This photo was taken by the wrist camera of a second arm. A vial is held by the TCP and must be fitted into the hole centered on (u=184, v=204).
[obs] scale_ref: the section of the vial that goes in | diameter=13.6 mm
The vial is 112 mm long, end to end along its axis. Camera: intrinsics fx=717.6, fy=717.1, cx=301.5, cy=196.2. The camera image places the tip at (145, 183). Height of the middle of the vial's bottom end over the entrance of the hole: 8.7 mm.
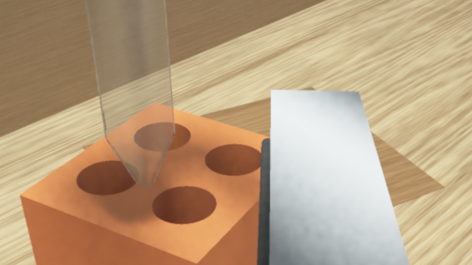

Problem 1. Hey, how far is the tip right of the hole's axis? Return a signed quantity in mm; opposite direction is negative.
-7.7

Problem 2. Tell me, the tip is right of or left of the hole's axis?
Left

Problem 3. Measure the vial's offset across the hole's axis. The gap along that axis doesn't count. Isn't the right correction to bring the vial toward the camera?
No

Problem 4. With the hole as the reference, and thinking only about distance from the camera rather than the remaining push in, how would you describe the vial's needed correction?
Further from the camera

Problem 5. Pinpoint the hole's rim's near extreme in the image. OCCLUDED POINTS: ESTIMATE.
(186, 224)

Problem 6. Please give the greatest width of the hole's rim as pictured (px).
65 px

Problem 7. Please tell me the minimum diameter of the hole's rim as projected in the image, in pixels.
38 px

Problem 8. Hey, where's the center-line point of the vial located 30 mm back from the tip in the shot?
(131, 49)

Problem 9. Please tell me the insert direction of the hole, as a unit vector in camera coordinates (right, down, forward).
[-0.04, 0.81, 0.59]

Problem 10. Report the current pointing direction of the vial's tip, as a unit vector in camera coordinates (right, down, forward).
[-0.04, 0.81, 0.59]

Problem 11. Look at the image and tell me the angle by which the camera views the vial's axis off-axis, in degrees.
55 degrees

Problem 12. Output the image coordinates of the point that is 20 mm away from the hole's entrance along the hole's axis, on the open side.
(178, 126)

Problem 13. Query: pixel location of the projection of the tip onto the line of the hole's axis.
(182, 171)

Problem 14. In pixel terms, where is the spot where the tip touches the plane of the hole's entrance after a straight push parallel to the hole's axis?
(149, 216)

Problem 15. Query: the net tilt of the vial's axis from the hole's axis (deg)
0 degrees
